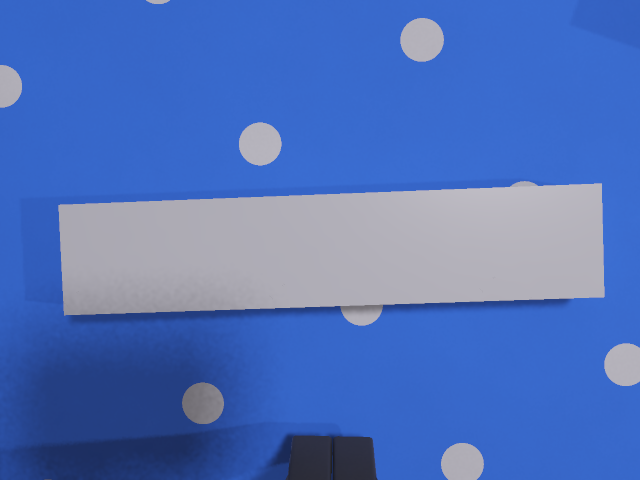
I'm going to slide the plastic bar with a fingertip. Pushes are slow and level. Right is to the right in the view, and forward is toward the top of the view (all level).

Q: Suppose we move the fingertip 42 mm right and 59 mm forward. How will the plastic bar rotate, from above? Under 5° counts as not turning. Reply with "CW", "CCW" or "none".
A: CCW
